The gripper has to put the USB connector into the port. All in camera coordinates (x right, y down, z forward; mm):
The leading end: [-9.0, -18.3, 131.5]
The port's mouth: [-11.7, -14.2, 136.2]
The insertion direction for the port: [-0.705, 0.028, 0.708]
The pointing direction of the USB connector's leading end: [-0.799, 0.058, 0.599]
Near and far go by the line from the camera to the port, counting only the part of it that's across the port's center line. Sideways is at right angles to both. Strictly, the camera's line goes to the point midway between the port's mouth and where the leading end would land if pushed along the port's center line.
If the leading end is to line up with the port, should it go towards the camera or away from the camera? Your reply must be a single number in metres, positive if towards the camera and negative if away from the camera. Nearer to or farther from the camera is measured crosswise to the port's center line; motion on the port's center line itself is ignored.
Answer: -0.0005
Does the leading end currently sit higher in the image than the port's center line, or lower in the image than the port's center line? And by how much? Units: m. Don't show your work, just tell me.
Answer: Higher, 0.0042 m
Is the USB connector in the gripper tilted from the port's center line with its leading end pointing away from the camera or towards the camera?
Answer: Towards
